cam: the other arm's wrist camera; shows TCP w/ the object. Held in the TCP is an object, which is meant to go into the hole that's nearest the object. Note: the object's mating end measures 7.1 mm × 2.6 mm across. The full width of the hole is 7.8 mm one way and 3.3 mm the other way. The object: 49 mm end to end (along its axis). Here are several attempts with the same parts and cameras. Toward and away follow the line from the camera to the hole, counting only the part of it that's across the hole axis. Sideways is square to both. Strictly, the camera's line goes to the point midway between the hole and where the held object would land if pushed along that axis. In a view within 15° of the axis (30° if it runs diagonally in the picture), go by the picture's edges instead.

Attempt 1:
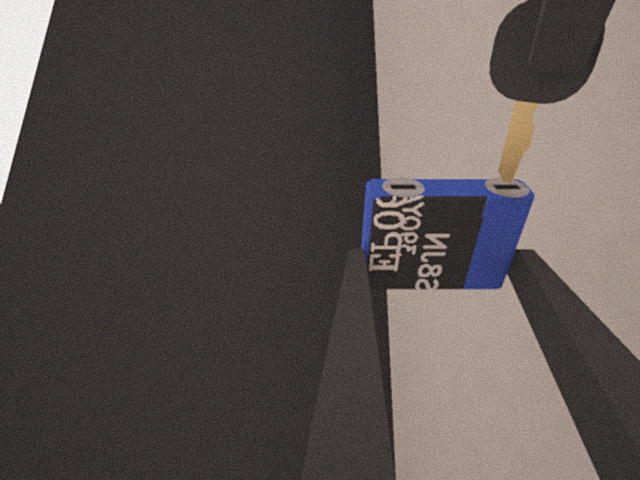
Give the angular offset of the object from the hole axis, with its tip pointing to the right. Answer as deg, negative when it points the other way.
2

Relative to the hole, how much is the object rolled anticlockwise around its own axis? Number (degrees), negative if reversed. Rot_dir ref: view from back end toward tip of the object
-34

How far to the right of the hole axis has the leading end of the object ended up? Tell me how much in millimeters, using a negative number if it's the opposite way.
-0.1

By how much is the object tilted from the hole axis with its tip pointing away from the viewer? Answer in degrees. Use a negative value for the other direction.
-1

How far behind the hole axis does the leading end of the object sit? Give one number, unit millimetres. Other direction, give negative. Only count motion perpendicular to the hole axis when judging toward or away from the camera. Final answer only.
0.1

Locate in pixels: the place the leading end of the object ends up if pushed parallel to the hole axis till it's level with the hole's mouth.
[506, 186]

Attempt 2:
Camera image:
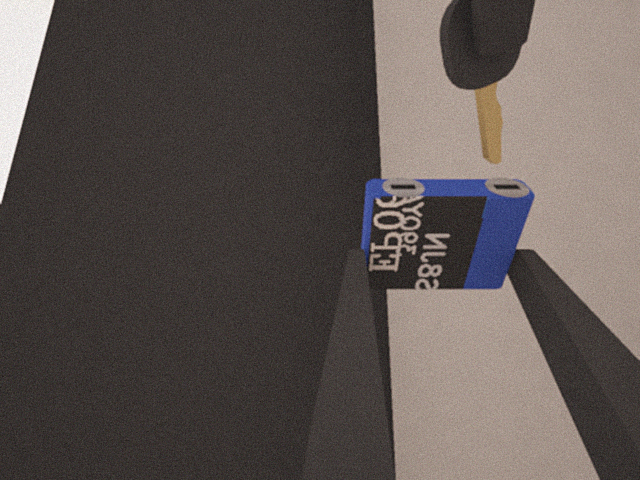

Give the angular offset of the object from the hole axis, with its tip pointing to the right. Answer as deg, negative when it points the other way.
19

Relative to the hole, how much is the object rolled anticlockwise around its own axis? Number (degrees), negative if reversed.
25

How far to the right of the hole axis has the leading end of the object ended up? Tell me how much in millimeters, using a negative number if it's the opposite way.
-5.2

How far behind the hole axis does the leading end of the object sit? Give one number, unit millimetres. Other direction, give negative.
3.3

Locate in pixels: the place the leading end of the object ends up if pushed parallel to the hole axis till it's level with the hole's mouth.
[490, 179]
